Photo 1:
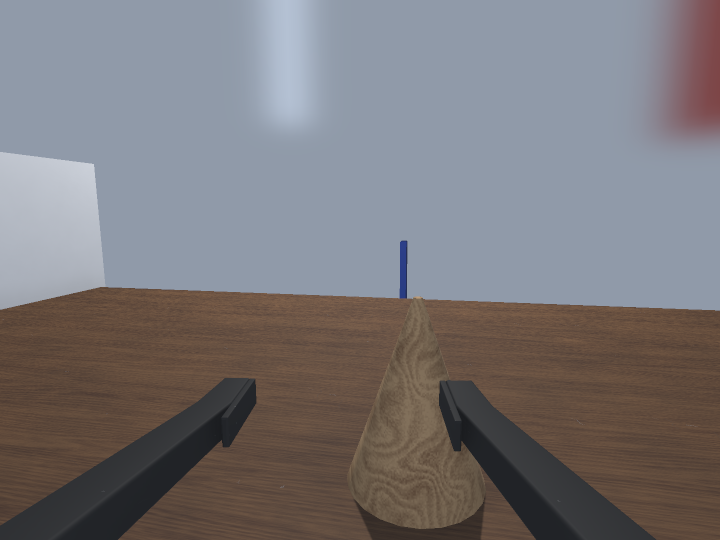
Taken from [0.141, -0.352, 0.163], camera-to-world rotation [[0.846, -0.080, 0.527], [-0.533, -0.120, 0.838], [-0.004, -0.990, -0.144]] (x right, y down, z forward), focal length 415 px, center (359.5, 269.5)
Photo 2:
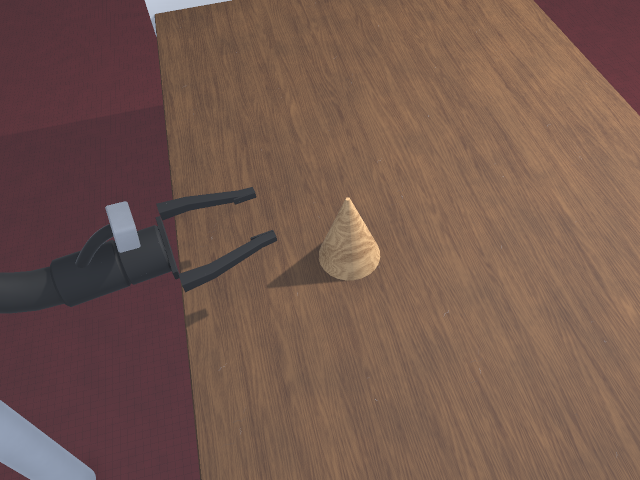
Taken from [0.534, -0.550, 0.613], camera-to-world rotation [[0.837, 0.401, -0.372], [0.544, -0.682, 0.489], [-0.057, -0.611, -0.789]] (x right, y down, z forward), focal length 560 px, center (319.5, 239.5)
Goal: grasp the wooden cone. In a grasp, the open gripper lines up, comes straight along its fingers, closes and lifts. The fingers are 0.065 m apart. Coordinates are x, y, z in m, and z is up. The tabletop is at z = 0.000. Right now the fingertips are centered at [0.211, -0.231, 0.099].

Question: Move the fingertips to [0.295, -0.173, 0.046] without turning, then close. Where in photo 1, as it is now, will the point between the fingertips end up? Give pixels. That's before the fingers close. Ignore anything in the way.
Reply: [419, 406]

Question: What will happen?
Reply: It's held firmly, and lifts cleanly.

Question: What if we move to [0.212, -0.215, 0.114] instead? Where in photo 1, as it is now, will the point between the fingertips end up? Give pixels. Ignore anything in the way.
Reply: [327, 338]

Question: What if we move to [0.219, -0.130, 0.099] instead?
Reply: [268, 324]
